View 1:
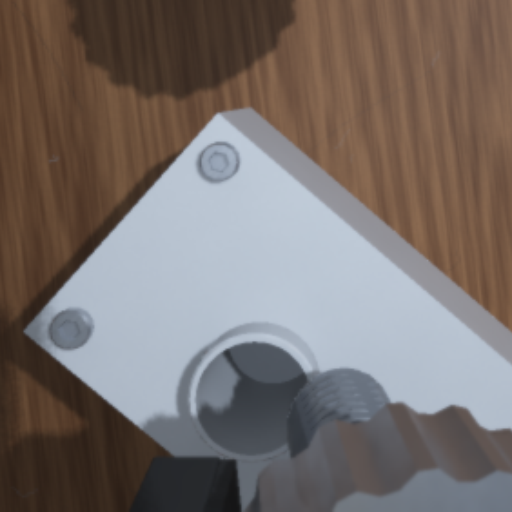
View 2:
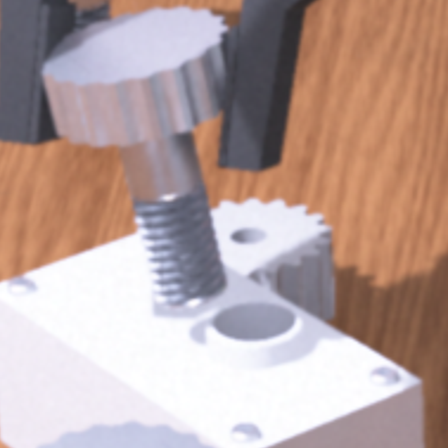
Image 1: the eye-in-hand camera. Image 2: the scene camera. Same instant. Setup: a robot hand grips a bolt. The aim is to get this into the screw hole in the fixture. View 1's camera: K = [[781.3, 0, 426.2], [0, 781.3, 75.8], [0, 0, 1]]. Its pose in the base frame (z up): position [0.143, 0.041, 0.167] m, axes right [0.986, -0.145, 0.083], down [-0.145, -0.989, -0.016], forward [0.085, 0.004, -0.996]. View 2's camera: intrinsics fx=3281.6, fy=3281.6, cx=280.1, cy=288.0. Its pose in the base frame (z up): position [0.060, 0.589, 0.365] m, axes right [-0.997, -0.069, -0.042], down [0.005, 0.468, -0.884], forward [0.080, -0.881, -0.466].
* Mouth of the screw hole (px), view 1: (253, 398)
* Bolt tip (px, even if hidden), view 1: (339, 418)
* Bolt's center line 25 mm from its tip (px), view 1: (368, 507)
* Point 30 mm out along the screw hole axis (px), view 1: (217, 500)
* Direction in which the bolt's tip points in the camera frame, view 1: [-0.24, 0.01, 0.97]
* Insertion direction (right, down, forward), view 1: [-0.08, 0.02, 1.00]
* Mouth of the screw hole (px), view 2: (254, 321)
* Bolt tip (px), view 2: (191, 292)
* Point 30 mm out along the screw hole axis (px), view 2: (247, 191)
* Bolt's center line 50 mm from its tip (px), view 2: (139, 71)
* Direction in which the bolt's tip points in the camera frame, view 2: [0.20, 0.89, 0.42]
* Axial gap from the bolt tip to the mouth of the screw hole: 5.2 mm
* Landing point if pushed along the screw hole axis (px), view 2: (193, 314)
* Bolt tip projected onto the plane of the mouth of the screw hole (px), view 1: (340, 404)

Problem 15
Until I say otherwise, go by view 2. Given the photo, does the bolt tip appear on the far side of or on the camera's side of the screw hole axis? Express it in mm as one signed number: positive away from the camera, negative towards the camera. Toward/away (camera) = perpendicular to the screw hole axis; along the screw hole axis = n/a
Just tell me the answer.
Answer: 4.7

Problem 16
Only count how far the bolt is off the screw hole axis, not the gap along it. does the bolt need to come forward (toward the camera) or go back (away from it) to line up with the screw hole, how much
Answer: forward, 4.7 mm

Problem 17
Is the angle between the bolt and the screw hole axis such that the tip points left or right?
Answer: Right

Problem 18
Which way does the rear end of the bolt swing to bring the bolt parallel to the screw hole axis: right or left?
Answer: Right

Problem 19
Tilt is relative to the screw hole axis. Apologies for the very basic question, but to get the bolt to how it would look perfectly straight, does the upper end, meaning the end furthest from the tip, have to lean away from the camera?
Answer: No

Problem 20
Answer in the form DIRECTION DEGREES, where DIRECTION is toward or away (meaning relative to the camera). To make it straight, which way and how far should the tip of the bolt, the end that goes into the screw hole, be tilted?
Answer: away 3

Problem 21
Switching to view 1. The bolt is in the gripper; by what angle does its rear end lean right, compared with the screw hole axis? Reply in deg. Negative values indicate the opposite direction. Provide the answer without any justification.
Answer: 9

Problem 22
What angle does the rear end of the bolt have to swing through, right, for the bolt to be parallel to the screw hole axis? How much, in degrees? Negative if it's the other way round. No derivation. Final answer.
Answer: -9
